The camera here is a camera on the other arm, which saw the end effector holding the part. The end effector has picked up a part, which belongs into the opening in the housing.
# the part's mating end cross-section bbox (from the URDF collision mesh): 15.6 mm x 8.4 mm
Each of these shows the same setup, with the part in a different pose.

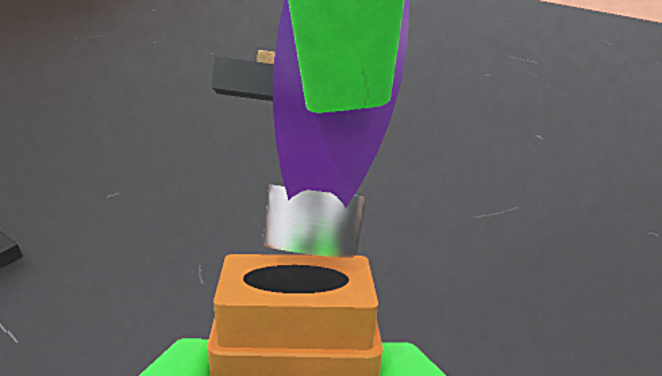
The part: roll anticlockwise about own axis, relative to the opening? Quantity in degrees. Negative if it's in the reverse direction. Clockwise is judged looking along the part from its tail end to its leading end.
0
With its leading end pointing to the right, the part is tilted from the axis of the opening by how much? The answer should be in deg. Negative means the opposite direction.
-7
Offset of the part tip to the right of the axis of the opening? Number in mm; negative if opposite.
2
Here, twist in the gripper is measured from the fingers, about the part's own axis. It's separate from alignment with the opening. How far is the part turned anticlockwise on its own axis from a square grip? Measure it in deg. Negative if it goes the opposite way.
-5
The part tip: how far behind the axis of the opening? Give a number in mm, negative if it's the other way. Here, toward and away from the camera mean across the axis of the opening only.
4
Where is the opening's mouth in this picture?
[295, 278]
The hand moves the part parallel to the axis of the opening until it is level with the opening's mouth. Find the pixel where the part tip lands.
[308, 268]

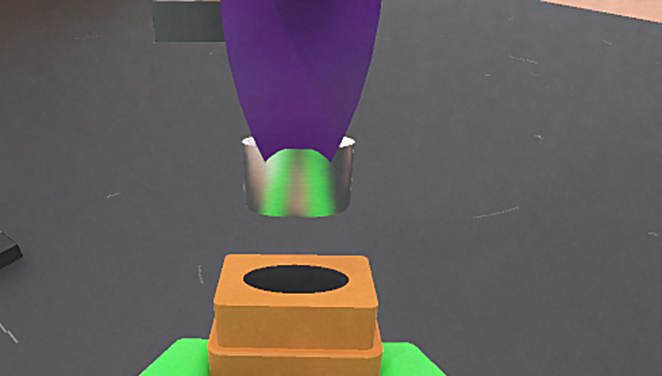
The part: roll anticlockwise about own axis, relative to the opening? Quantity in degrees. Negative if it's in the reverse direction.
0
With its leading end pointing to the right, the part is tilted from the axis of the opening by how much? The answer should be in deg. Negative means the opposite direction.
0
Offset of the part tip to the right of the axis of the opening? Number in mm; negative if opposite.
0
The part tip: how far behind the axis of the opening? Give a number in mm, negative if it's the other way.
0
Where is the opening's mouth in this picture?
[295, 278]
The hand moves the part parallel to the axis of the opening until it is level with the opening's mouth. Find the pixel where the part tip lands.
[295, 278]

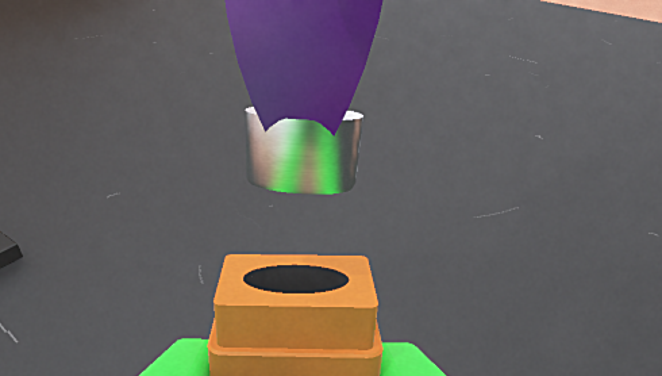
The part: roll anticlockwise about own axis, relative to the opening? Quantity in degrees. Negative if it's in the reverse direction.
-7
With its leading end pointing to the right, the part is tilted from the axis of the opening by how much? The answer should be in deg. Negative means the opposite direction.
-2
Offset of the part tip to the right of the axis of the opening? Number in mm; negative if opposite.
0
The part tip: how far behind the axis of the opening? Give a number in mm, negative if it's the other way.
-2
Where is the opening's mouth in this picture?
[295, 278]
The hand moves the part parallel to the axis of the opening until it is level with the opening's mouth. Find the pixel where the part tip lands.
[297, 284]

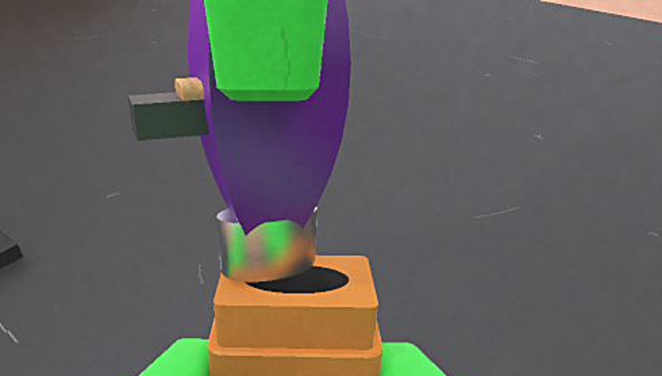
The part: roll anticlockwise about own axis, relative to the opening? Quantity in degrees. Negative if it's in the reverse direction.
20
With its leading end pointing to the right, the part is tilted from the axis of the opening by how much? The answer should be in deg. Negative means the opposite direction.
0
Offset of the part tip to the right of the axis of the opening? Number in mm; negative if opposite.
-4
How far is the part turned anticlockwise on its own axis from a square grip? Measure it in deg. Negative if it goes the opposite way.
20
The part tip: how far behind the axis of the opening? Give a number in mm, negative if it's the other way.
1
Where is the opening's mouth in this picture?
[295, 278]
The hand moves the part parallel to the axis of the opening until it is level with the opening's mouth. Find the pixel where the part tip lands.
[268, 276]

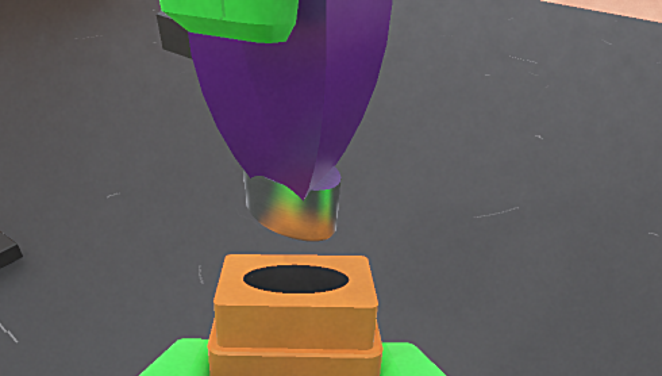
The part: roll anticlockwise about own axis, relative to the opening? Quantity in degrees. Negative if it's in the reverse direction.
-33
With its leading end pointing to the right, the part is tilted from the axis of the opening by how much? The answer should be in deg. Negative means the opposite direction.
1
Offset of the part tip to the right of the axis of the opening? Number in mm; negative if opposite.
-1
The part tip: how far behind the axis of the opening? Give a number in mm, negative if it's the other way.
1
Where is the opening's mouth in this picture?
[295, 278]
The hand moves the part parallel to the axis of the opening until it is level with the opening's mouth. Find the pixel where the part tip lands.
[289, 274]

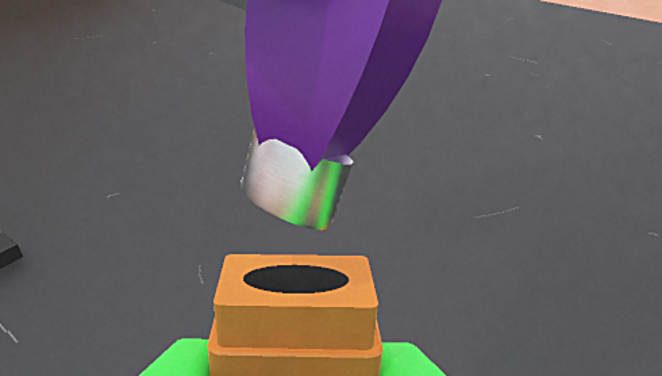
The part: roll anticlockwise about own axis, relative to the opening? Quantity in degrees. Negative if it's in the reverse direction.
-34
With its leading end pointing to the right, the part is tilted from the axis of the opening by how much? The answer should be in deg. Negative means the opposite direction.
-15
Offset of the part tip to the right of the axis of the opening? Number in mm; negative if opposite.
-2
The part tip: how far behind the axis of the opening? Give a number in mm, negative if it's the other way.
-2
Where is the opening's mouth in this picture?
[295, 278]
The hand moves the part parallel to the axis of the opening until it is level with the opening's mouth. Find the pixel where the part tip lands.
[283, 285]

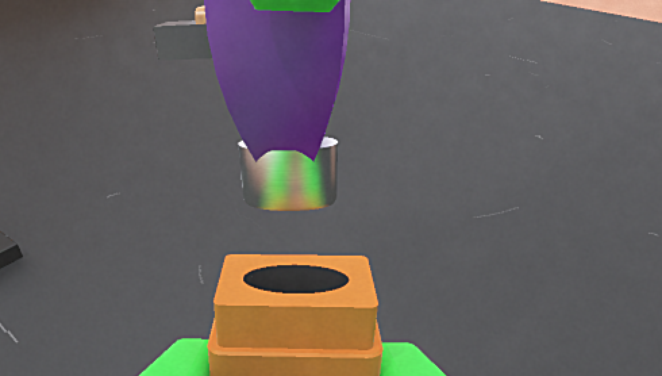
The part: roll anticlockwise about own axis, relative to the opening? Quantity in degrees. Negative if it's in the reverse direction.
-7
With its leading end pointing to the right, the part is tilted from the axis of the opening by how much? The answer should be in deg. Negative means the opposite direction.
3
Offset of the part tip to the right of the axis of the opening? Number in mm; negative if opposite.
-1
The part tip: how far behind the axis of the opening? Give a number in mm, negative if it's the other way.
9
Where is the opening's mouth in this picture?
[295, 278]
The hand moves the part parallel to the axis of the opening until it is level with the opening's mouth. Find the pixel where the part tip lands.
[289, 253]

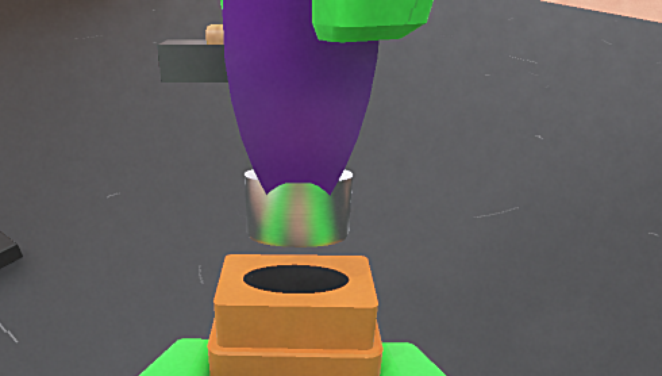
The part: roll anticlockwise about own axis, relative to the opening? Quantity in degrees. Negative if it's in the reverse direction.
0
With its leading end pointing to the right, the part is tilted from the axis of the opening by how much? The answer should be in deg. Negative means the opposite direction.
0
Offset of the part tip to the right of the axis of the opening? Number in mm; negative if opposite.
0
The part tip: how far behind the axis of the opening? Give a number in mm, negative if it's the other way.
0
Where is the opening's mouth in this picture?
[295, 278]
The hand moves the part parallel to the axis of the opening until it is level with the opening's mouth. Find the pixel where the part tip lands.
[296, 278]
